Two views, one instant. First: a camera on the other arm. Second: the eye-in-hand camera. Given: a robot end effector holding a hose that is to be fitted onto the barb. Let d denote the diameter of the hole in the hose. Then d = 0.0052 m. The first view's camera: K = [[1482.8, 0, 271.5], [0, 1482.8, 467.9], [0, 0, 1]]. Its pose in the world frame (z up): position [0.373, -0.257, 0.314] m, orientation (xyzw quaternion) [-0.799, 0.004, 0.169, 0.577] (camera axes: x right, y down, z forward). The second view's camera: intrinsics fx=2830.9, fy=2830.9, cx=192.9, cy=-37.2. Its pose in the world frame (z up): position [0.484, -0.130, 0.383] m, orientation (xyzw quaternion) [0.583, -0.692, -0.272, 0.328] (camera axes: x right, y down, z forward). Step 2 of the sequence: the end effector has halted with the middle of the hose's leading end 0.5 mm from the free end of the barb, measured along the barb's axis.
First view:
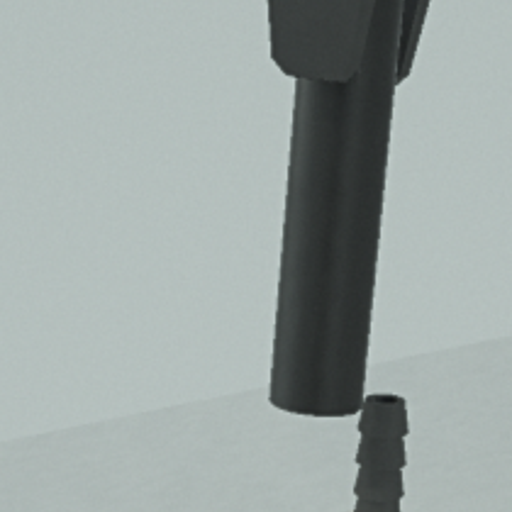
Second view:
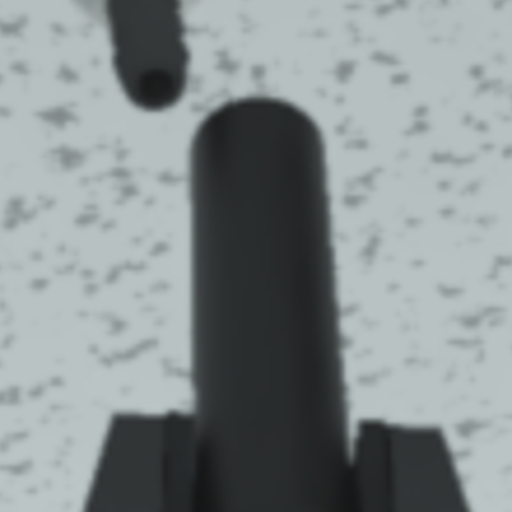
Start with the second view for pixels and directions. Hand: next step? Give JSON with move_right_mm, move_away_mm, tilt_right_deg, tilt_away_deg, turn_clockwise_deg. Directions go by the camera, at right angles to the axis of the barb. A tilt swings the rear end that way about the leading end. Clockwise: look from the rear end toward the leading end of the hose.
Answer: {"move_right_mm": -5.4, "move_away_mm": -5.6, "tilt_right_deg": 5, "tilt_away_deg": 2, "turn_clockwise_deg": 0}
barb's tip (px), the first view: (385, 399)
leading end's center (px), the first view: (315, 406)
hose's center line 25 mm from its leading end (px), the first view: (342, 117)
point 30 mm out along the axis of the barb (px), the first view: (408, 60)
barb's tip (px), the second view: (155, 86)
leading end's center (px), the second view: (257, 150)
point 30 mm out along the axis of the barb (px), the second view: (205, 411)
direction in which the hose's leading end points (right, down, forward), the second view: [-0.01, -0.51, 0.86]
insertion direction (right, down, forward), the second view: [-0.10, -0.52, 0.85]
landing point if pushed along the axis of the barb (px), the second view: (256, 145)
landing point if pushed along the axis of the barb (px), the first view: (314, 411)
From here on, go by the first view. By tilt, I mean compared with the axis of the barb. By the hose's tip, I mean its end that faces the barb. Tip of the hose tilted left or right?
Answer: Left
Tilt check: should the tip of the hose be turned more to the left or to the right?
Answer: right
